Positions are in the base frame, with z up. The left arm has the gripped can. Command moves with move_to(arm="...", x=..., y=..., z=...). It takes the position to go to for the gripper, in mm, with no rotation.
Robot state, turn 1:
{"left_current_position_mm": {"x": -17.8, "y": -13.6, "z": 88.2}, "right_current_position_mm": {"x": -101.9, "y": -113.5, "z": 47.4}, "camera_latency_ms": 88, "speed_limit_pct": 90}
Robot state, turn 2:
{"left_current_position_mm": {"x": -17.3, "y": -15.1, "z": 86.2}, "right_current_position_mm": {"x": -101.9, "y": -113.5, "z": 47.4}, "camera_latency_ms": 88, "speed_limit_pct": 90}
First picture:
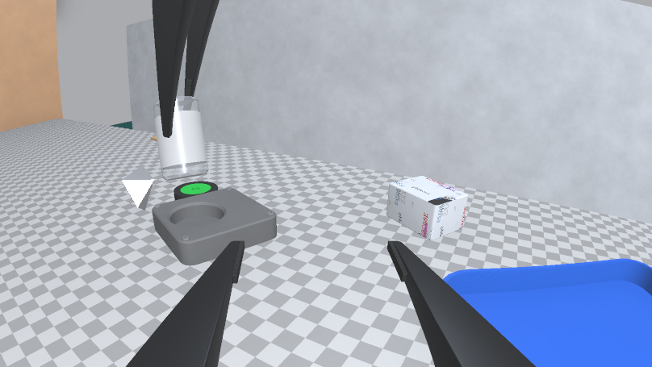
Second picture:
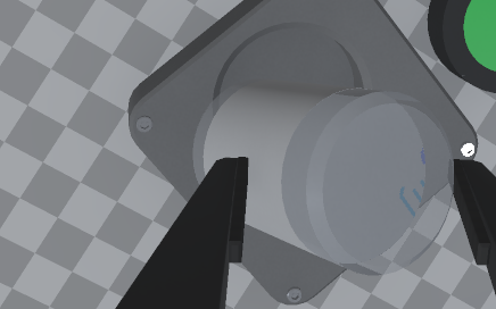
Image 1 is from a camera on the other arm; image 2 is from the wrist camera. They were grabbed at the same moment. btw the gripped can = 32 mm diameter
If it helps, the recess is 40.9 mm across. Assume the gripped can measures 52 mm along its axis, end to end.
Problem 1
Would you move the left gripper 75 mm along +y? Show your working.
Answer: Now at {"x": -17.3, "y": -15.1, "z": 86.2}
Move by {"x": 0.0, "y": 75.0, "z": 0.0}
x: -17.3 + 0.0 = -17.3
y: -15.1 + 75.0 = 59.9
z: 86.2 + 0.0 = 86.2
Answer: move_to(arm="left", x=-17.3, y=59.9, z=86.2)

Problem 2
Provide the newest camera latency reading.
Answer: 88 ms
